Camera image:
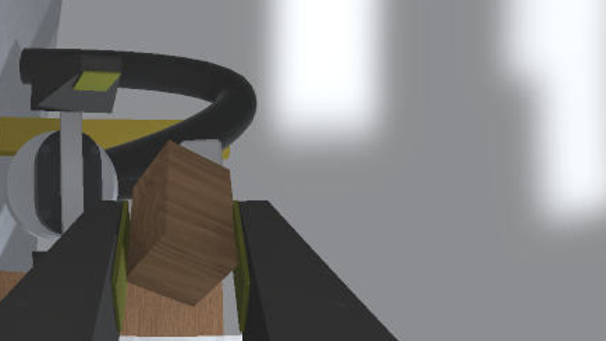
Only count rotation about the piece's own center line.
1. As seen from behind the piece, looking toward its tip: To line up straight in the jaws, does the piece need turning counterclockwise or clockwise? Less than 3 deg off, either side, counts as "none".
counterclockwise
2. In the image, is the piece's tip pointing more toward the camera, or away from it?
away
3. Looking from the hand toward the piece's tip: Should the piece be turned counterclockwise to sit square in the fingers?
yes
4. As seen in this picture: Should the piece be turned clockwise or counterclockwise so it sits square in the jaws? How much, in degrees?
counterclockwise, 32 deg
